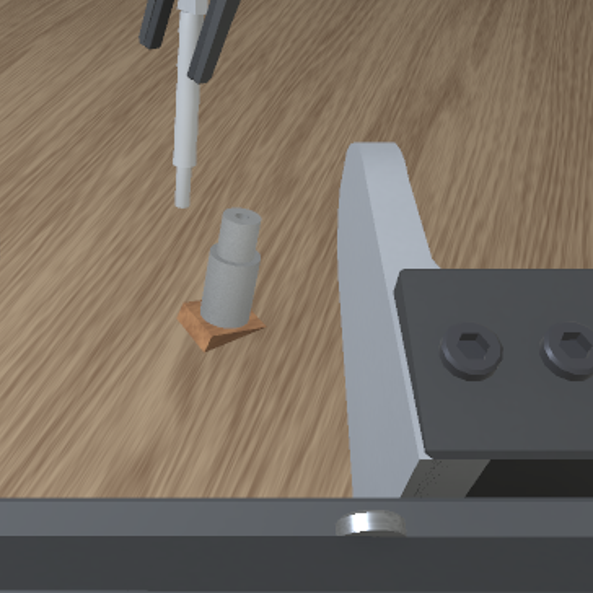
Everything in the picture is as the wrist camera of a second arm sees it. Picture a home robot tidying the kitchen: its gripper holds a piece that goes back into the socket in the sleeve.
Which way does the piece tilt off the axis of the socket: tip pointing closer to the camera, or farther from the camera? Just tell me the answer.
closer
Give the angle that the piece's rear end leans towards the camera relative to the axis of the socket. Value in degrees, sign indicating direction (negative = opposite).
-4.3
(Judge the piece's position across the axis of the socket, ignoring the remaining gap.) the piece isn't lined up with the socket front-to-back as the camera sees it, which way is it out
forward, toward the camera
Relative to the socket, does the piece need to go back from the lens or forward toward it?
Back from the lens, 22 mm.
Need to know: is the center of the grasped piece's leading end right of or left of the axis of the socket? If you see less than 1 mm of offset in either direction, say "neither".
left
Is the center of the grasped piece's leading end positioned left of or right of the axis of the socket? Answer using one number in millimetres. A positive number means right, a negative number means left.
-17
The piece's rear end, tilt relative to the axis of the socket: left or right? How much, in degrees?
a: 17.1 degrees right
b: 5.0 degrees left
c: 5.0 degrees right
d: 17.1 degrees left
b
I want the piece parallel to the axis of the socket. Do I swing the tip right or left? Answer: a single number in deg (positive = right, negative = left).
-5.0
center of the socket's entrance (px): [242, 216]
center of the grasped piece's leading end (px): [182, 205]
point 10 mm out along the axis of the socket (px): [247, 184]
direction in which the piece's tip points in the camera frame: [-0.06, 0.92, 0.38]
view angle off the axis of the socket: 65.2 degrees
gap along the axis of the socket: 10 mm
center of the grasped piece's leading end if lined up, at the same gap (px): [247, 183]
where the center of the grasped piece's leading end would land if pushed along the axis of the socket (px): [177, 240]
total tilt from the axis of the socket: 6.6 degrees
